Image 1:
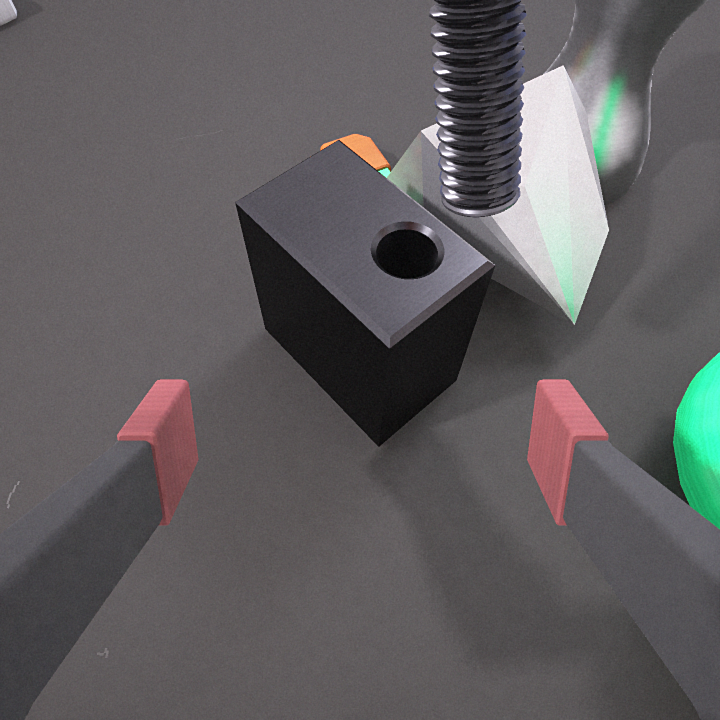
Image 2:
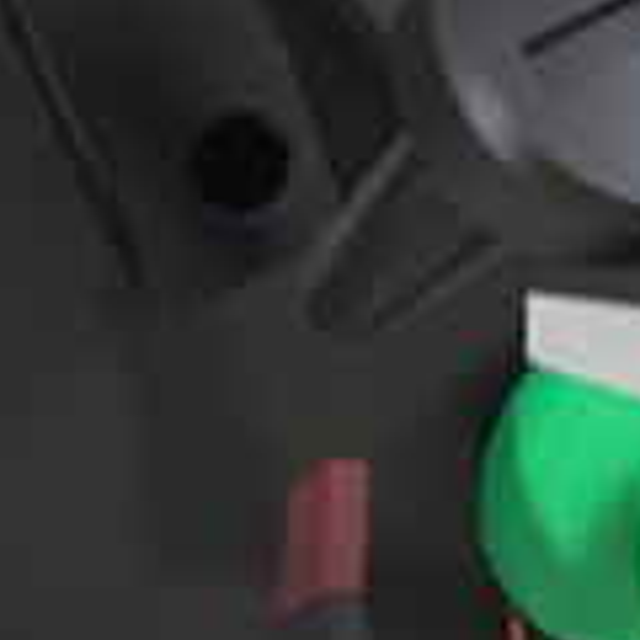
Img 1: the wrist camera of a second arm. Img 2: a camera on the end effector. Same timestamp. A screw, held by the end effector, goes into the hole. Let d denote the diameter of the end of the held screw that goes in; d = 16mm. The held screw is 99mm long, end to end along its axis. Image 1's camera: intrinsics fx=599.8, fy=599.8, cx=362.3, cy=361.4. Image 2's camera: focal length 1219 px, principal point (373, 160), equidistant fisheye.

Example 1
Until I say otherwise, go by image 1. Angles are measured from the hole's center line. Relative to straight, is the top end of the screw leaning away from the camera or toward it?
It leans 16 degrees away from the camera.

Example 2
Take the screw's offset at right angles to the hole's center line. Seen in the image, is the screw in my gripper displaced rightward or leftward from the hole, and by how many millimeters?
Rightward, 13.9 mm

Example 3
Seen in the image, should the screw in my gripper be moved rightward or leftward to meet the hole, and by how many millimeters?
Leftward, 13.9 mm

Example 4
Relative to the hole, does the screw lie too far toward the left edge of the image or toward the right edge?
It lies too far toward the right edge.

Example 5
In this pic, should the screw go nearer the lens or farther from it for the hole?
Farther

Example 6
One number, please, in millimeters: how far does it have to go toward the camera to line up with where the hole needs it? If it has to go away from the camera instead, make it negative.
-10.3 mm

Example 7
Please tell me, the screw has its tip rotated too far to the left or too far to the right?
Too far to the right.

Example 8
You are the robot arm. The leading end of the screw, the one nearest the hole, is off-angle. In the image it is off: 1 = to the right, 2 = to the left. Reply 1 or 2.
1

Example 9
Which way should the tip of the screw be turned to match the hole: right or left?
Left
